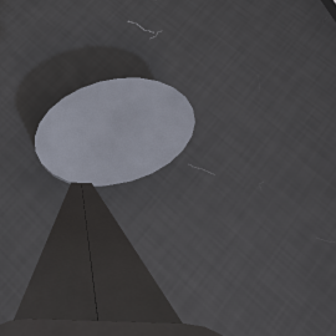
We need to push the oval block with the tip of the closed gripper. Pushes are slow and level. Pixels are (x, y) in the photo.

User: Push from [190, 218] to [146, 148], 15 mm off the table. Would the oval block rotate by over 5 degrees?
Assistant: Yes
